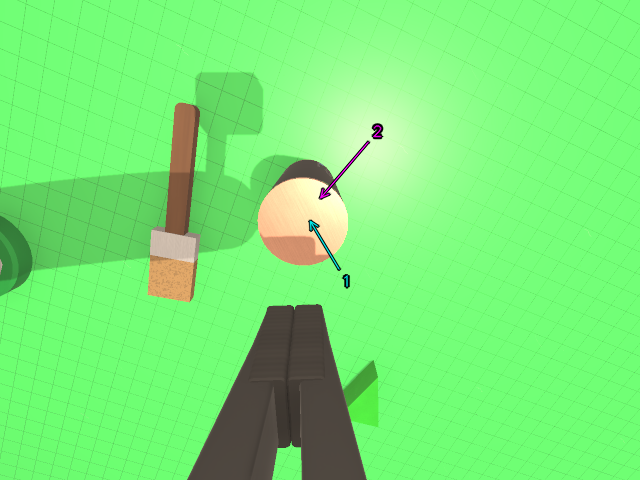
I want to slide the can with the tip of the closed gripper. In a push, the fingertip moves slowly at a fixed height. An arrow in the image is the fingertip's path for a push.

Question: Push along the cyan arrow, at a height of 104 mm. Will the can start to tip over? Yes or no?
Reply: Yes
